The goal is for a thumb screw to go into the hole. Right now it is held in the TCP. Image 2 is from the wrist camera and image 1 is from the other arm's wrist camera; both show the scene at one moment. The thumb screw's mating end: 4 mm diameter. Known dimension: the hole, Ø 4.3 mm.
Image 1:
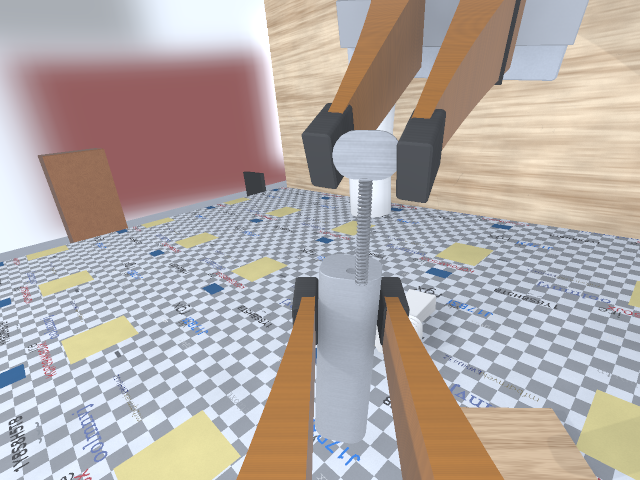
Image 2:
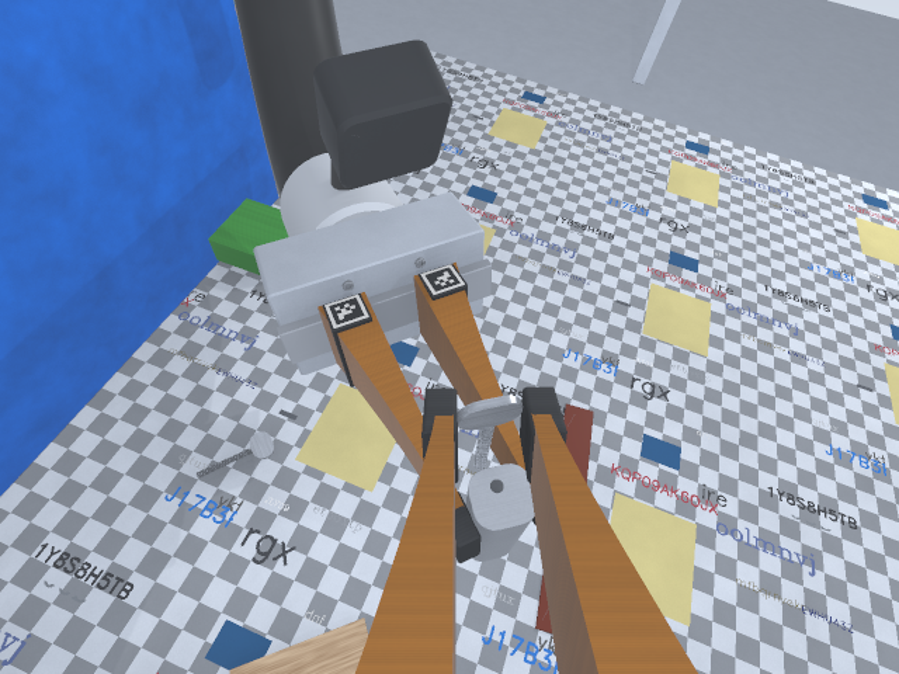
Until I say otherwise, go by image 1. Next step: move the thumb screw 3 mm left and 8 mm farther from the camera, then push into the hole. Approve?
Yes. It's already straight, so go ahead.
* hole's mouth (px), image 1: [352, 270]
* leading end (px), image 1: [361, 283]
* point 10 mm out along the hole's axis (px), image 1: [354, 242]
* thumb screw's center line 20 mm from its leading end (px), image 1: [364, 220]
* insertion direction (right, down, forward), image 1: [-0.02, 0.93, 0.37]
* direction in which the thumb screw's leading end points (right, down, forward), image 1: [0.01, 0.92, 0.39]
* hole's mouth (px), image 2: [496, 486]
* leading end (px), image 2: [479, 464]
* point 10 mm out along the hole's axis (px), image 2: [499, 477]
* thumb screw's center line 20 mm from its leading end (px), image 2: [484, 440]
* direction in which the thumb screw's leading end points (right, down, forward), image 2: [-0.02, 0.56, 0.83]
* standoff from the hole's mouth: 0 mm
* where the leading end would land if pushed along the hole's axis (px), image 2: [479, 464]
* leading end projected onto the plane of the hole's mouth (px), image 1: [361, 283]
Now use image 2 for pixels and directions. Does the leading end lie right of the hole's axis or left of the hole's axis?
left
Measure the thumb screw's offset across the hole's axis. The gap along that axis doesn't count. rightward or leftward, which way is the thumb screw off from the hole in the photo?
leftward
